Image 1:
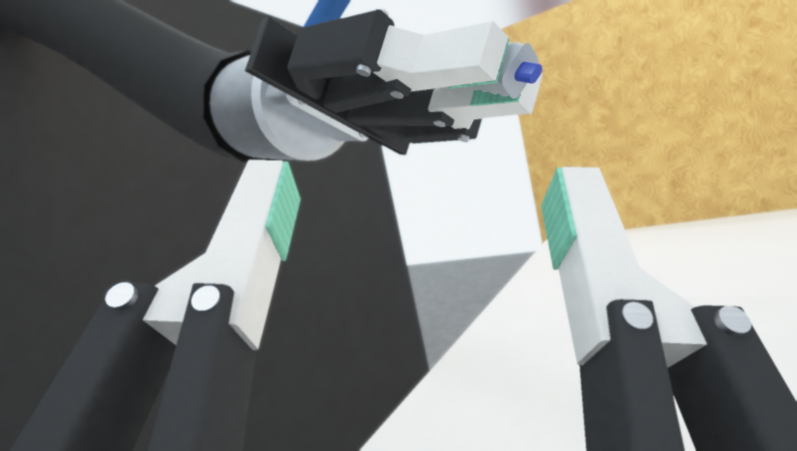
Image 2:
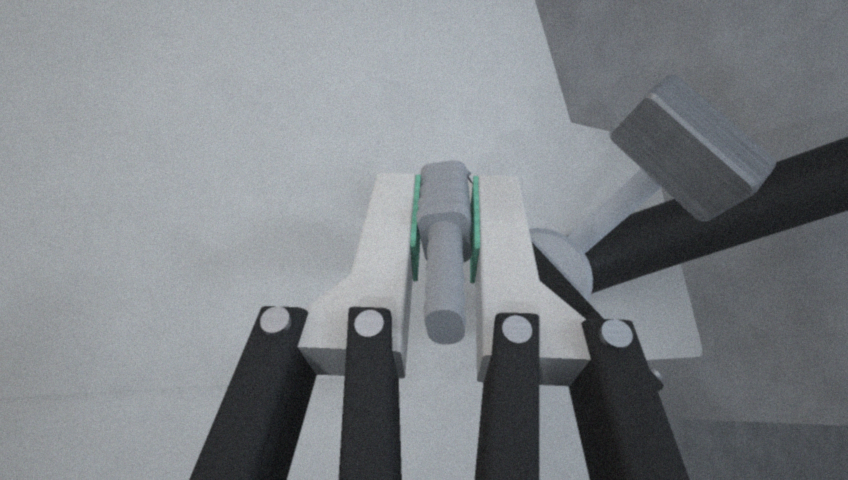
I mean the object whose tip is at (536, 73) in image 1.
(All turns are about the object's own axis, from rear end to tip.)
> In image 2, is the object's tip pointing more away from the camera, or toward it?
Away

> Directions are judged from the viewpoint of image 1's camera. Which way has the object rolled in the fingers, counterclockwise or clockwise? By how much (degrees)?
Clockwise, 9°

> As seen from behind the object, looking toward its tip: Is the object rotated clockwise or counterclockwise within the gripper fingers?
Counterclockwise

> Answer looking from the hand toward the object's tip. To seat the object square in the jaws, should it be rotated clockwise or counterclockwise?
Clockwise

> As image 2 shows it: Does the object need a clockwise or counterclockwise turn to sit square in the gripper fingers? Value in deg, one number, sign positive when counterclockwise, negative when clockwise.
-9
